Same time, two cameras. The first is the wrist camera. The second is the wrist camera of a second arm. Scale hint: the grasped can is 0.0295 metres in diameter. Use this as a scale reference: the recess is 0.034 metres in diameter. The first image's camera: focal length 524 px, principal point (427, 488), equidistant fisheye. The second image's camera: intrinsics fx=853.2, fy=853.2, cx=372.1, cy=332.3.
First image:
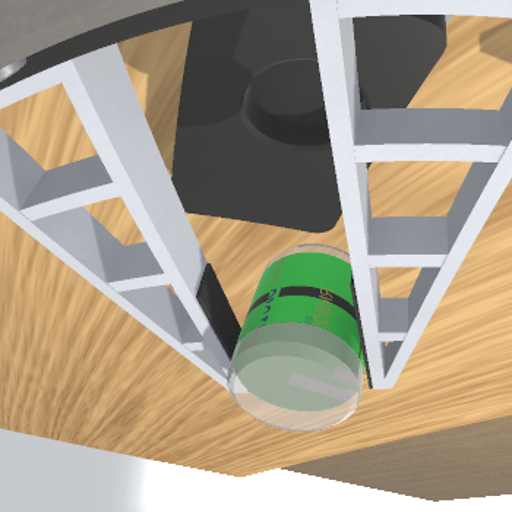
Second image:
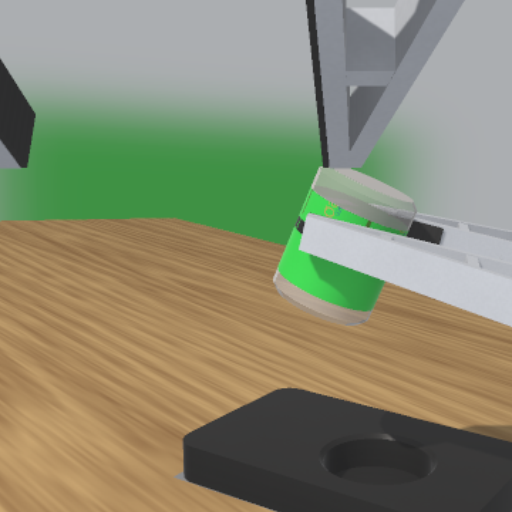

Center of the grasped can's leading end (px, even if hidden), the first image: (318, 285)
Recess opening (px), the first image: (303, 108)
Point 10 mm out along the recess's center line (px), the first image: (298, 131)
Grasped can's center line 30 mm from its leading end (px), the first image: (297, 369)
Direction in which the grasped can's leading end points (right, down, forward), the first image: [0.02, -0.87, 0.49]
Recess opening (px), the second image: (378, 457)
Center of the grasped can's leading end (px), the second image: (318, 304)
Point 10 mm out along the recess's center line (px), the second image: (379, 427)
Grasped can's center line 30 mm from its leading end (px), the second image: (360, 208)
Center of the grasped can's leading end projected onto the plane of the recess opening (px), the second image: (315, 461)
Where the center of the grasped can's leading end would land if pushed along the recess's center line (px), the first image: (333, 151)

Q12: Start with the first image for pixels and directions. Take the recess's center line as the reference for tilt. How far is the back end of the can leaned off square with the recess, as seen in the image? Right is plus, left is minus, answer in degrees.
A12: -7°

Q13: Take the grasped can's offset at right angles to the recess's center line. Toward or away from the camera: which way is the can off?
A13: Away from the camera

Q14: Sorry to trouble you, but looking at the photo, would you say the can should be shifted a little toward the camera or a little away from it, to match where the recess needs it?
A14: toward

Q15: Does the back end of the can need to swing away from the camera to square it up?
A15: Yes

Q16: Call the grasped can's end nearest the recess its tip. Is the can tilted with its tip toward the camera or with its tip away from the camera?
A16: It's tilted 20° with its tip away from the camera.

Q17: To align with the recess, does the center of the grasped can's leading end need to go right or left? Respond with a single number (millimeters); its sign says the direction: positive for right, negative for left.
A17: -10.6

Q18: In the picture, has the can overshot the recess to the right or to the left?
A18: It has overshot to the right.

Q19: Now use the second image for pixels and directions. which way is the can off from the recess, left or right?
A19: left

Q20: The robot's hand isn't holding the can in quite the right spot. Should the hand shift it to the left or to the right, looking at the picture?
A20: It should shift it to the right.
